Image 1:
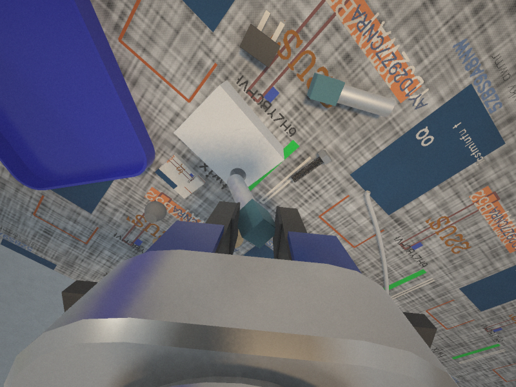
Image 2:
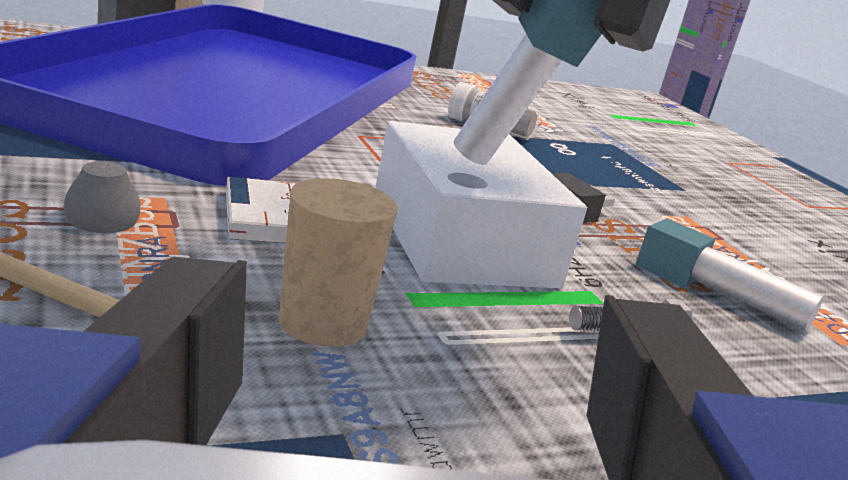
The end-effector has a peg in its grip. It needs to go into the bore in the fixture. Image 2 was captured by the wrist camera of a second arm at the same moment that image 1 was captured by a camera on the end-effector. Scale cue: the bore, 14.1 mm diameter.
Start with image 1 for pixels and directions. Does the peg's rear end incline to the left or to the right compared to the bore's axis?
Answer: Right
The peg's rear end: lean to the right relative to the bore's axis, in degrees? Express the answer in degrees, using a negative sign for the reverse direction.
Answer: 21
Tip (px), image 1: x=235, y=181
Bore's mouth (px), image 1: x=238, y=175
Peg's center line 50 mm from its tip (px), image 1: x=253, y=218
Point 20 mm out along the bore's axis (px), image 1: x=234, y=187
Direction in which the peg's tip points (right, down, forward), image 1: [-0.32, -0.53, 0.79]
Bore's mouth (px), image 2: x=467, y=180
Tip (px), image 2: x=471, y=150
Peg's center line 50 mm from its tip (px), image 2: x=558, y=26
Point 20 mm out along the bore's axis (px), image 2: x=480, y=124
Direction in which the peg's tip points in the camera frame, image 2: [-0.50, 0.70, 0.52]
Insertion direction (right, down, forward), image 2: [-0.20, 0.90, 0.40]
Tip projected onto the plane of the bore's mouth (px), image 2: x=464, y=179
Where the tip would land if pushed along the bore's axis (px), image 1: x=236, y=175
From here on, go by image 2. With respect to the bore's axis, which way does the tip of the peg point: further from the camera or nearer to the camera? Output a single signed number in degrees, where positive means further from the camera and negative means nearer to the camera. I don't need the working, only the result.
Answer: 9
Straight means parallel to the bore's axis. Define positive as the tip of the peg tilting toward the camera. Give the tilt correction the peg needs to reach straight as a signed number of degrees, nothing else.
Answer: 9
